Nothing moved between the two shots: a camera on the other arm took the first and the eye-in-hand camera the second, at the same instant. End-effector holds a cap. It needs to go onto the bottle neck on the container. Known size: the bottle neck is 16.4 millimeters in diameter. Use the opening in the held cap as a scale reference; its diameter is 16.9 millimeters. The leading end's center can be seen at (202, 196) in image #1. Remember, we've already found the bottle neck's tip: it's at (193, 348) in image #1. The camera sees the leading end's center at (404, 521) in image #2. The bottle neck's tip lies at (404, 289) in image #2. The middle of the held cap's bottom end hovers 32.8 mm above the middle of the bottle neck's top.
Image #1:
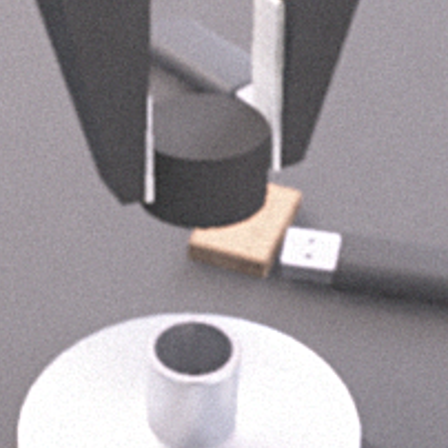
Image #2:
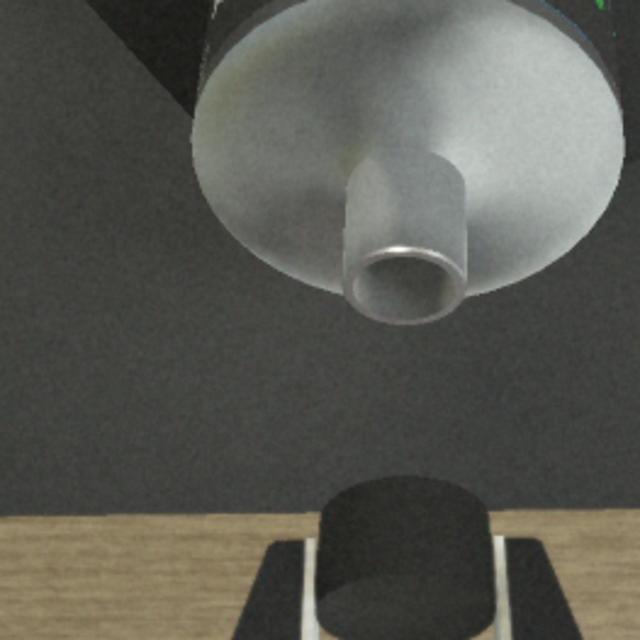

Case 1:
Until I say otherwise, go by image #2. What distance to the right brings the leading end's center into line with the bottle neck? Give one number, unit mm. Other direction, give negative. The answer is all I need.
-0.5
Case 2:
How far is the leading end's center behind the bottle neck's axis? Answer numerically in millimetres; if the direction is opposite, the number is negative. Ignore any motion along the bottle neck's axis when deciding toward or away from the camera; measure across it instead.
0.6
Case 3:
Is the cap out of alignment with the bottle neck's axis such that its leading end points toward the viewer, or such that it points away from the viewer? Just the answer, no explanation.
Away
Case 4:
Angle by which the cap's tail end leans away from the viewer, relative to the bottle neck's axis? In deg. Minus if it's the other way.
-7
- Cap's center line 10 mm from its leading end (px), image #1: (202, 138)
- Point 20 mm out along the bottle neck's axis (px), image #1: (196, 257)
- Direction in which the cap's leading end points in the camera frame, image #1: [-0.06, 0.79, 0.61]
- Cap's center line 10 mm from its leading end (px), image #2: (405, 598)
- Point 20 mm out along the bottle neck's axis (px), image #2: (401, 423)
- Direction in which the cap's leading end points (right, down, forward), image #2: [-0.01, -0.84, 0.54]
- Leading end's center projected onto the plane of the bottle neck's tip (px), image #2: (408, 292)
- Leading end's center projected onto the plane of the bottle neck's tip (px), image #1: (198, 349)
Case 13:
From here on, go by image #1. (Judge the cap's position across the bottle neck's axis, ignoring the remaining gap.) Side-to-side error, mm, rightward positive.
0.7 mm
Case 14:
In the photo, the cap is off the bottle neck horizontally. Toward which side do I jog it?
The left side
